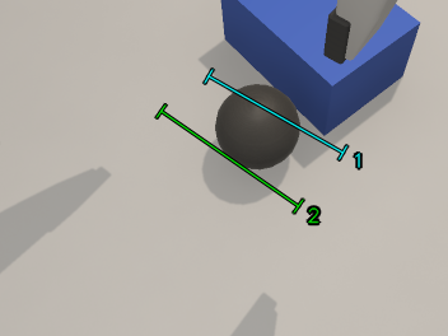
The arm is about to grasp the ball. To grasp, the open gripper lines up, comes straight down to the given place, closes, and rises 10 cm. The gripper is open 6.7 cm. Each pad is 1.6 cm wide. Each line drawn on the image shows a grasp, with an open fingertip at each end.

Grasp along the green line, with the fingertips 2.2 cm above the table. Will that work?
No.
